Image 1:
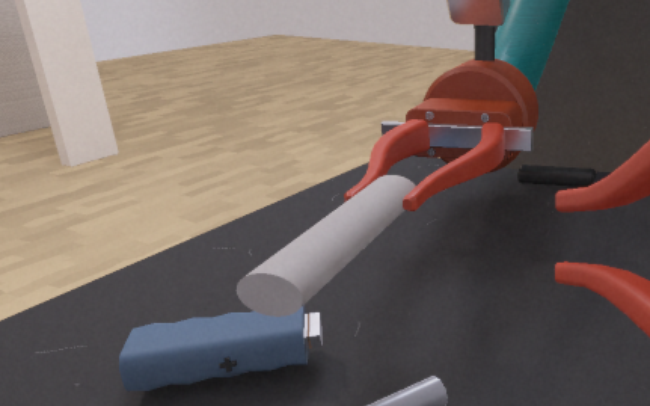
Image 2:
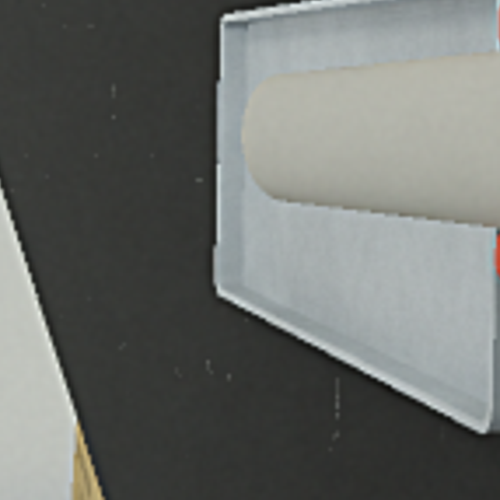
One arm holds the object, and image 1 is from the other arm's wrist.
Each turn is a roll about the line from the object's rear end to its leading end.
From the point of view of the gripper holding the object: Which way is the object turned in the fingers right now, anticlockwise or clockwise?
Anticlockwise
